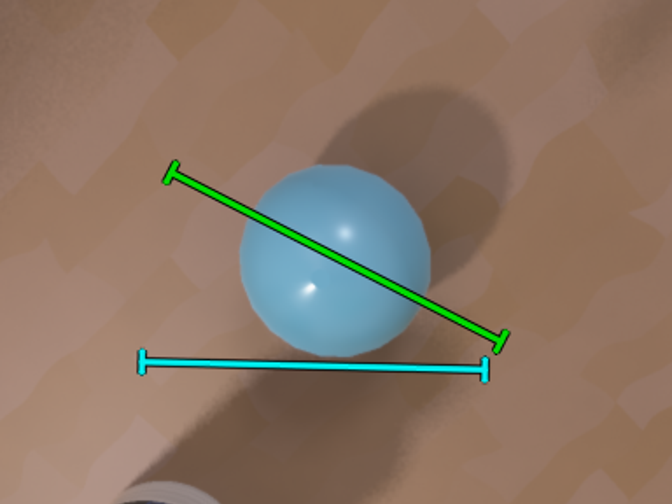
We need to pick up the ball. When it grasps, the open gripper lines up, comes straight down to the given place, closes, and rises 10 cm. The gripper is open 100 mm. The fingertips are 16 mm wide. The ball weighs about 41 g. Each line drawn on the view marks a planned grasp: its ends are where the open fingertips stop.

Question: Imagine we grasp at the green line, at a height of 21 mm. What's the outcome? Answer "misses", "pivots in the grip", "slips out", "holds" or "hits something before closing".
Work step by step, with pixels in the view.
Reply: Open fingertips: (171, 172) and (500, 341)
Way in: clear.
The fingers overlap it by 30 mm from their tips.
Width at the pads: 50 mm
Once gripped, the pads press on it head-on.
Weight: about 41 g
Center of mass: (337, 263), 1 mm horizontally from the middle of where it's gripped
The pads can hold that.
Answer: holds
